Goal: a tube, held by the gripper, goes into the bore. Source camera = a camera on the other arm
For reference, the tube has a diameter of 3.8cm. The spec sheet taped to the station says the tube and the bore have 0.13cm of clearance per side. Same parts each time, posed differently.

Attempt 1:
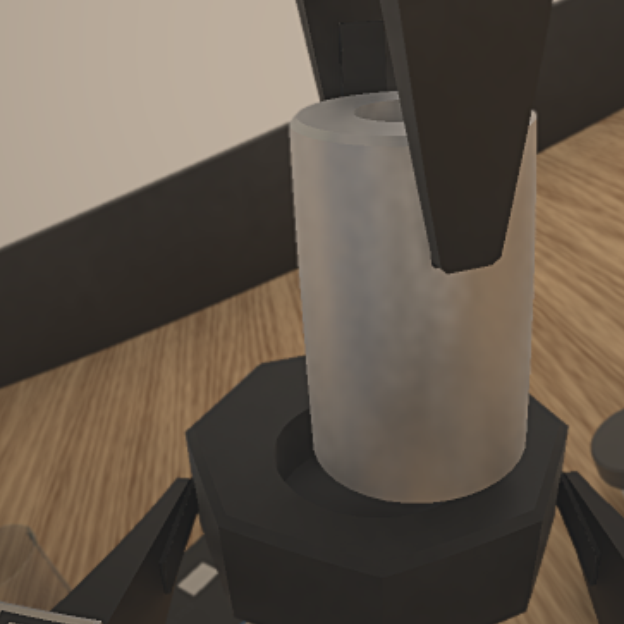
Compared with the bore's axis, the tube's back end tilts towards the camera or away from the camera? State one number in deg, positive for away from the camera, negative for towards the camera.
1
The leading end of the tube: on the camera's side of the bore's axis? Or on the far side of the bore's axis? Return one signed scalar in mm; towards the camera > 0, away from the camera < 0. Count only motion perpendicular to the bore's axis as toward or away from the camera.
8
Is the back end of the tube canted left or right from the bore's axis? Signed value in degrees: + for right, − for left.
-2
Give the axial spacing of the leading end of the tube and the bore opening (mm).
10 mm

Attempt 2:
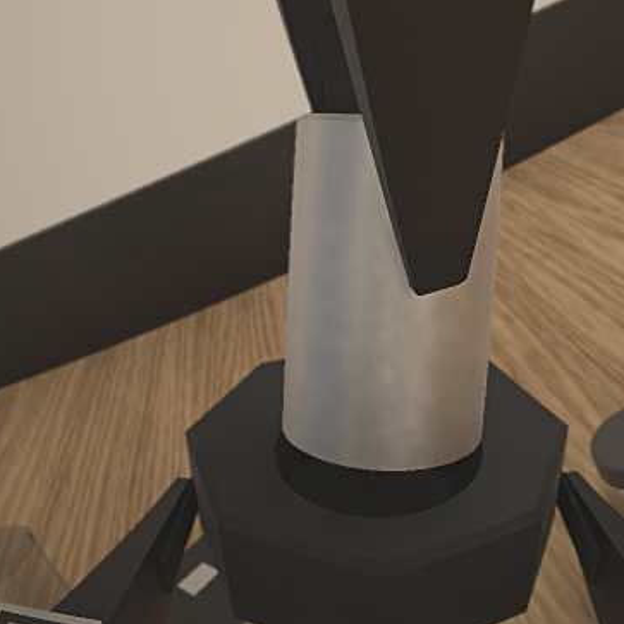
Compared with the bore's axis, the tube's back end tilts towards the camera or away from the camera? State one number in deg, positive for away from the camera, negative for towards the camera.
14
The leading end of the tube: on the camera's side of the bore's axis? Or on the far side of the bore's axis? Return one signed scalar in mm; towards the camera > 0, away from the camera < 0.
0
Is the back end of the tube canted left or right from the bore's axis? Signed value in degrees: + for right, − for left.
3
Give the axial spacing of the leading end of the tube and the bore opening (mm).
5 mm

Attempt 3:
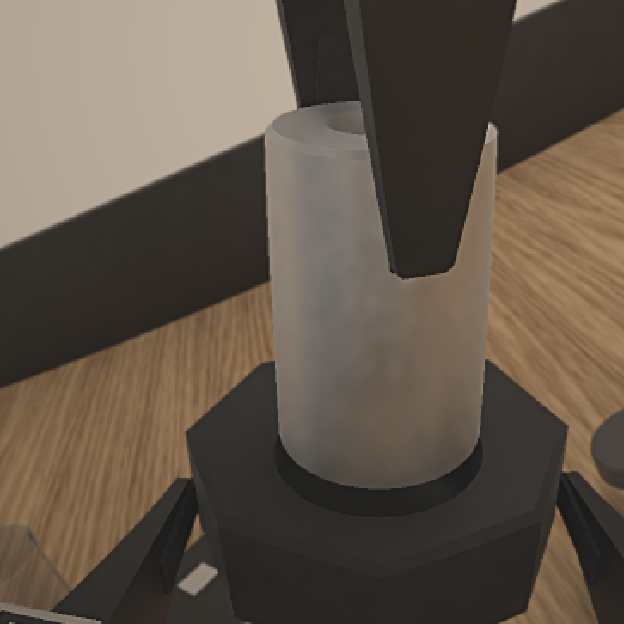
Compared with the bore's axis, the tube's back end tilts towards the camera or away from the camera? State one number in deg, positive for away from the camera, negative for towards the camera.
0
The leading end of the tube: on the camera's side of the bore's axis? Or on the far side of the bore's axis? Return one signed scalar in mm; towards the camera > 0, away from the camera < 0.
0
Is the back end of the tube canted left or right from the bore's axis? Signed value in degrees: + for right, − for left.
0
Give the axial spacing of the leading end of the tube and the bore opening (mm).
6 mm

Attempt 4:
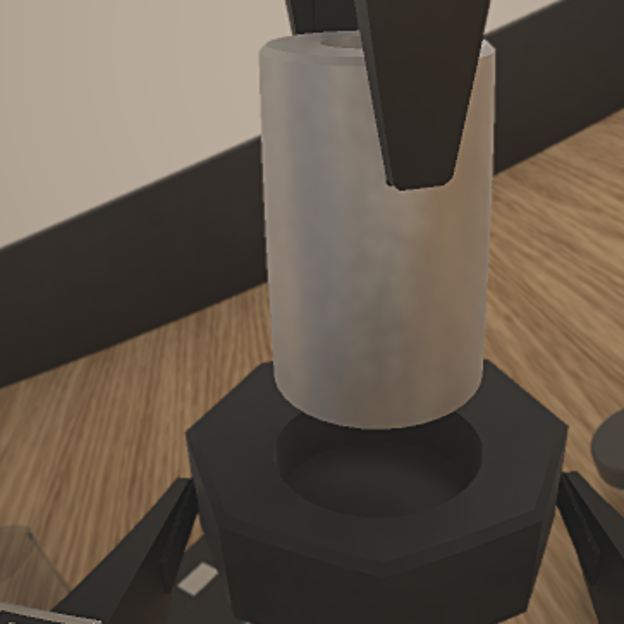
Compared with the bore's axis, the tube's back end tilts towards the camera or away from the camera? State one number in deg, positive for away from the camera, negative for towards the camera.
0
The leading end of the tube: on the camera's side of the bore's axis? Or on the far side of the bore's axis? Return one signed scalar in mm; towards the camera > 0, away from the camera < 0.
0
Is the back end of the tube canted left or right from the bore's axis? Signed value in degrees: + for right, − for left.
0
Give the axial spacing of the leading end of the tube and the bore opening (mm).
19 mm

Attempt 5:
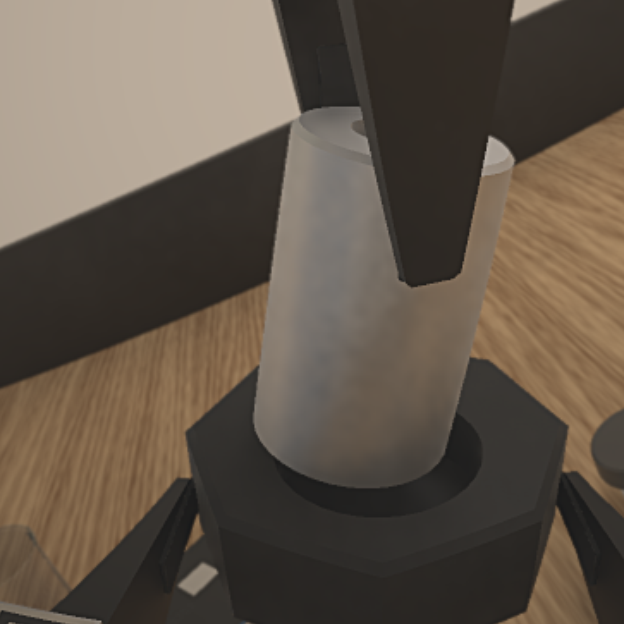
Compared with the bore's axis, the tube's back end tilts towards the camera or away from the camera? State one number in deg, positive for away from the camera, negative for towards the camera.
0
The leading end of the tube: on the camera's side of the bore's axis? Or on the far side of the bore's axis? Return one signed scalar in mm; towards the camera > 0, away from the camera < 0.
-2
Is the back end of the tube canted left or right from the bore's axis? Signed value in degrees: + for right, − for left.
9
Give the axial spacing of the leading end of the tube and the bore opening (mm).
4 mm

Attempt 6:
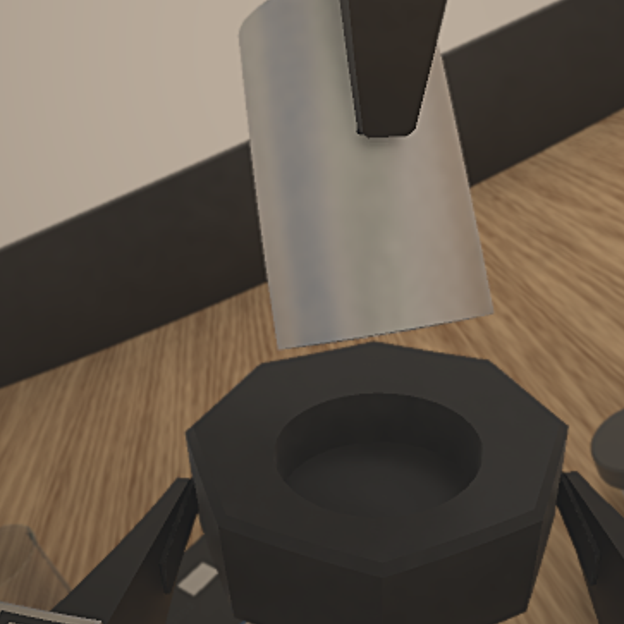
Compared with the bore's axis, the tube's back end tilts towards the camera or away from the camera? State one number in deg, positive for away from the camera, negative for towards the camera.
30
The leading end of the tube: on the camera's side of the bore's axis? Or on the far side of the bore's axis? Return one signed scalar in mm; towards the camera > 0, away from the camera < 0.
4
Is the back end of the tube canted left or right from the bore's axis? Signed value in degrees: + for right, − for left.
-9
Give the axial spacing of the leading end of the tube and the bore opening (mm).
29 mm

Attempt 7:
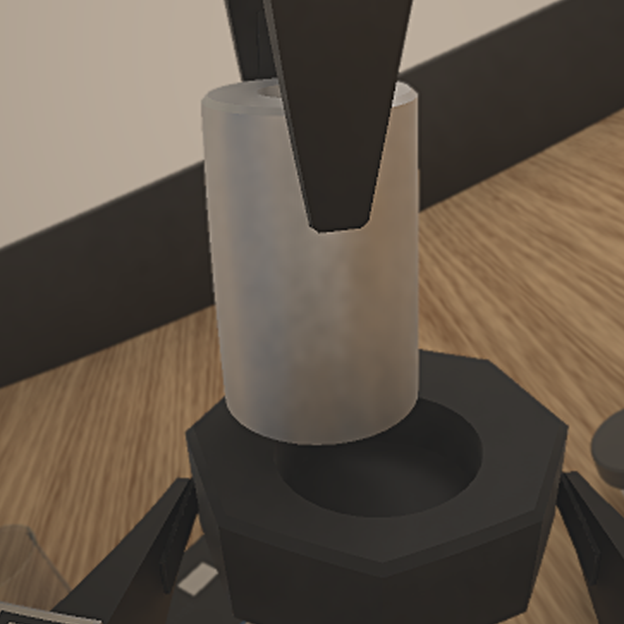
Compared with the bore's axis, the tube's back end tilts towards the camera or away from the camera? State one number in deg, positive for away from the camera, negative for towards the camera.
2
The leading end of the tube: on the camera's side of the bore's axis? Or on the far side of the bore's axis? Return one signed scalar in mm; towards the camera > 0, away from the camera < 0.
-7
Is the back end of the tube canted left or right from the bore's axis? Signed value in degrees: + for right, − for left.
-1
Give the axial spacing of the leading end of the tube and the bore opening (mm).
10 mm

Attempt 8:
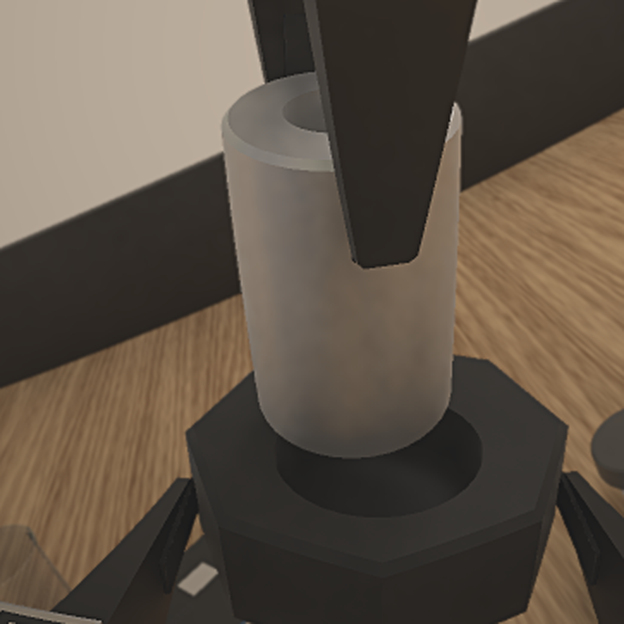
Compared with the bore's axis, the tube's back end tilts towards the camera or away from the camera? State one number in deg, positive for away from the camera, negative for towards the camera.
-11
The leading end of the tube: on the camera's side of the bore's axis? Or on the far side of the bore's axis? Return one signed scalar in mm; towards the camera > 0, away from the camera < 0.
-7
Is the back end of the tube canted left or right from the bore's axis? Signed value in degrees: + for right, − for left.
-1
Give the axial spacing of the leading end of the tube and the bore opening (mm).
10 mm
